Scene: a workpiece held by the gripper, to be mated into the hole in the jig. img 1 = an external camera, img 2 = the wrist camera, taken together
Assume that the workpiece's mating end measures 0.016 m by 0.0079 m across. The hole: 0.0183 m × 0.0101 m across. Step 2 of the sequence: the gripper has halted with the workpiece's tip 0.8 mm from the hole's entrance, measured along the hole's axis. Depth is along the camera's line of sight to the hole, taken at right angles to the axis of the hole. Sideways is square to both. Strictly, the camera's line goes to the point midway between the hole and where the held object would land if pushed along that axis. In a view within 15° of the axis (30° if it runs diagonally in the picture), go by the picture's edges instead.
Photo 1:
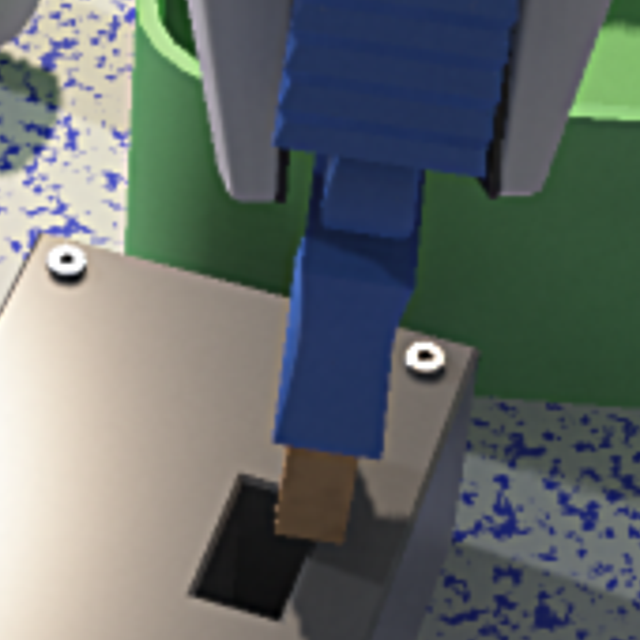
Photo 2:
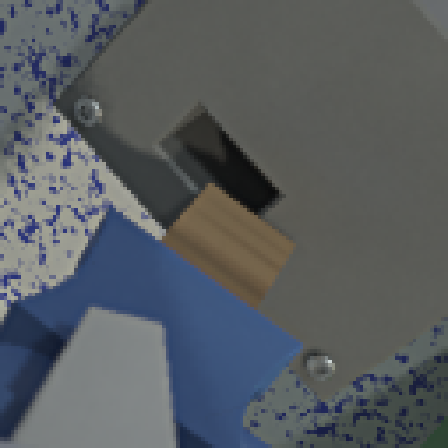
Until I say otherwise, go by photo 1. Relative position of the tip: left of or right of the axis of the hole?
Right

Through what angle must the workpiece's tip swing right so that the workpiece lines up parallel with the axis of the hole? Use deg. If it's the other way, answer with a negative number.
+3

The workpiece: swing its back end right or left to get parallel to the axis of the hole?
Left

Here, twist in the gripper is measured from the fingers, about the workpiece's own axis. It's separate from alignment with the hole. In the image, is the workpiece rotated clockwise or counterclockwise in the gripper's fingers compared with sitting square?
clockwise

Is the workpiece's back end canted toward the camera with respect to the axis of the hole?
No

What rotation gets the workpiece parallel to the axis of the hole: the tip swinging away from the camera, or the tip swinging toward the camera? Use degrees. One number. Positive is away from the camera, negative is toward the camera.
+4

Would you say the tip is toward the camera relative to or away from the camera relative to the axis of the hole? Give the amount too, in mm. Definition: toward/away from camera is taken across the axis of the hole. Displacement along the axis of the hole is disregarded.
Away, 8.4 mm

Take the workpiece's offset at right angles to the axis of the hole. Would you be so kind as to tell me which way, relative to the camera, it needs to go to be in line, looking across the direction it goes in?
Toward the camera

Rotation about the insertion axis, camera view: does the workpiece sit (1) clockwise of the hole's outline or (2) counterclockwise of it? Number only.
2

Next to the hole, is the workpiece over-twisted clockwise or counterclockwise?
counterclockwise
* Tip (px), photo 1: [313, 491]
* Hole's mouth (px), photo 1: [261, 546]
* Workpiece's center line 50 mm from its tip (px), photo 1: [371, 161]
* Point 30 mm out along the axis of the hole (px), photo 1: [277, 366]
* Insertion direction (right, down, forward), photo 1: [-0.01, 0.74, 0.67]
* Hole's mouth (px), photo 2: [216, 170]
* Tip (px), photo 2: [241, 230]
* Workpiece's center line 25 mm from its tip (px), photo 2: [178, 315]
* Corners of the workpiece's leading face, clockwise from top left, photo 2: [212, 184], [294, 242], [269, 274], [190, 217]
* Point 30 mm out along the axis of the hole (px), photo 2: [124, 248]
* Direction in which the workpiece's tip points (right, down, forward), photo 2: [0.29, -0.38, 0.88]
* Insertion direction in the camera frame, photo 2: [0.32, -0.30, 0.90]
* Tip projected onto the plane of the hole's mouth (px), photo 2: [243, 228]
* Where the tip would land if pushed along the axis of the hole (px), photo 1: [313, 496]
